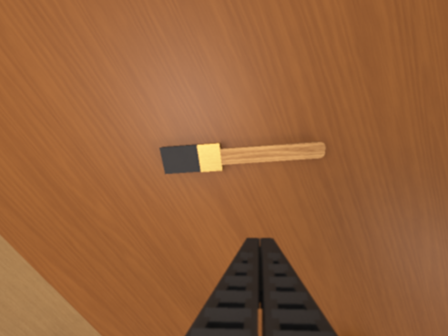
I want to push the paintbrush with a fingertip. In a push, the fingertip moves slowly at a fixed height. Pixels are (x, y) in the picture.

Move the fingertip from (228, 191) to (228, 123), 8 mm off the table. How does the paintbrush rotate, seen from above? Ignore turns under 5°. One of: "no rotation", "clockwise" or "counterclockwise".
clockwise
